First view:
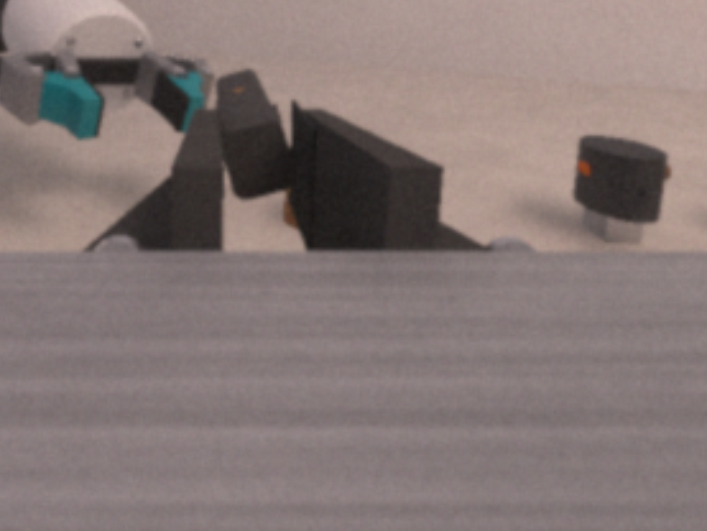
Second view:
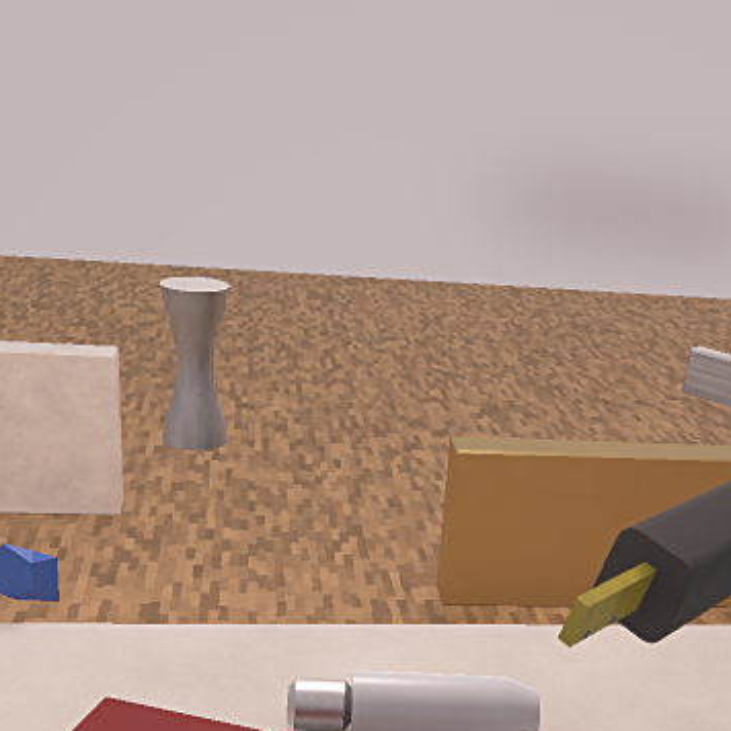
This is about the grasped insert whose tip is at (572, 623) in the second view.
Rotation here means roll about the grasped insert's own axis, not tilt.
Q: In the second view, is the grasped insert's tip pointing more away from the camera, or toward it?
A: Toward

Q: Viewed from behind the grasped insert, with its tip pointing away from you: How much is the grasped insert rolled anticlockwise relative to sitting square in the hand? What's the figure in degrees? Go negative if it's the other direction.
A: 15
